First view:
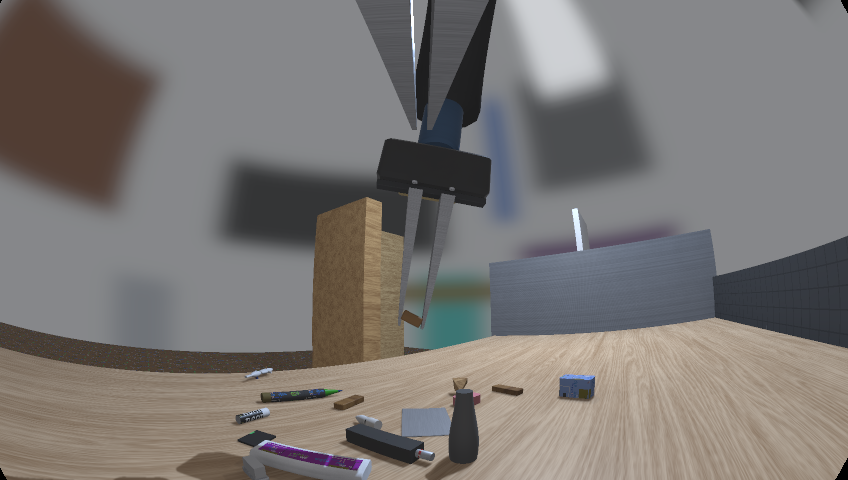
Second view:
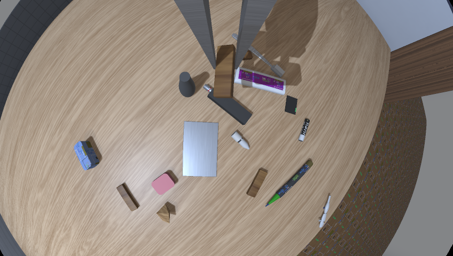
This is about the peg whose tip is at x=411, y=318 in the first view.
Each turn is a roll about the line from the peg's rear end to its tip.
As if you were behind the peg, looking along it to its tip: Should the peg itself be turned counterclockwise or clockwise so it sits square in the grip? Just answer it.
Clockwise

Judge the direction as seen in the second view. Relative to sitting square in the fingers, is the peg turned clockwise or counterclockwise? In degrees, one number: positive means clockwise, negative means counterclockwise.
-19

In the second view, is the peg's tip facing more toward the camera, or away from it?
Away

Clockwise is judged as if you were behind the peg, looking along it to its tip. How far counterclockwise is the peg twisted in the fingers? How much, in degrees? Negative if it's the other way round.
19
